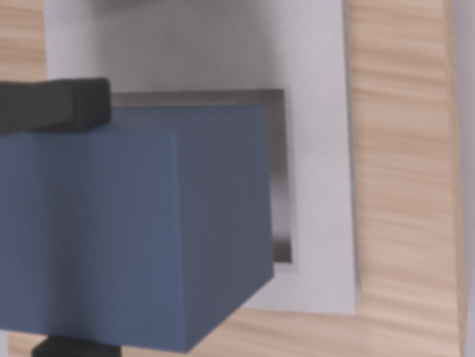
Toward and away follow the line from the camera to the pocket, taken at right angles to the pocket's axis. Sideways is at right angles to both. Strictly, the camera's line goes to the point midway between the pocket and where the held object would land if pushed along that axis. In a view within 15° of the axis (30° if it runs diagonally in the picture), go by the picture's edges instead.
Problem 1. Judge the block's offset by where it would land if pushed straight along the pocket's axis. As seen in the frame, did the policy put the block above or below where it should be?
Below
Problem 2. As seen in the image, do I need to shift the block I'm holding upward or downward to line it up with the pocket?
upward
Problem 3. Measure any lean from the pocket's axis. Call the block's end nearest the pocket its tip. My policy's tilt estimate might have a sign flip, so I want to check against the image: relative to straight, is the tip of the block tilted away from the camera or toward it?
The tip is tilted toward the camera.
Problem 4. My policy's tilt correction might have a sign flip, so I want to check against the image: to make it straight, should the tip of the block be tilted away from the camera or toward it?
The tip should be tilted away from the camera.
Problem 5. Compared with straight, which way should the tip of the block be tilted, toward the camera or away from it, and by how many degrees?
Away from the camera, 4°
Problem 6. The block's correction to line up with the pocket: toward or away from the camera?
Away
